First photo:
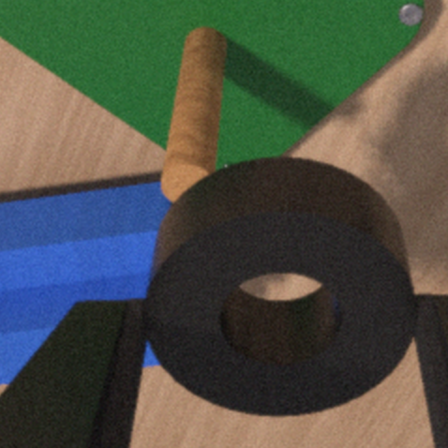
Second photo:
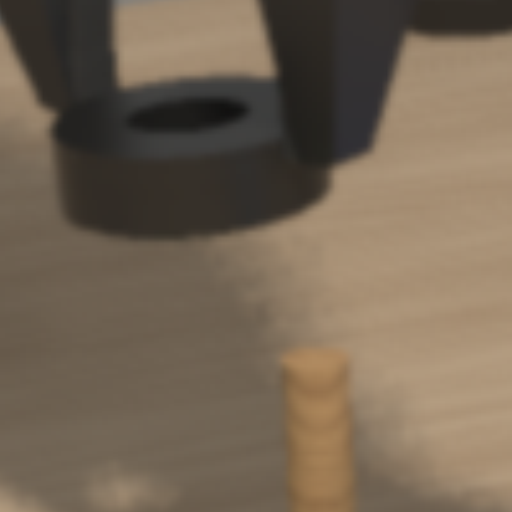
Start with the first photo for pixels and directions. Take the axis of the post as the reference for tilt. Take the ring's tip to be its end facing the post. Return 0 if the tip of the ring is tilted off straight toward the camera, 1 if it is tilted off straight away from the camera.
1
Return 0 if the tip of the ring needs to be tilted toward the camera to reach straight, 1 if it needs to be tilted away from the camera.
0
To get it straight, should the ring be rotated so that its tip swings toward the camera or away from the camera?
Toward the camera
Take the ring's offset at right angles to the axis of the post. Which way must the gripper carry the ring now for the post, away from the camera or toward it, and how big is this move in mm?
Away from the camera, 5.7 mm.
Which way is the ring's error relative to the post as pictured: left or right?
Right
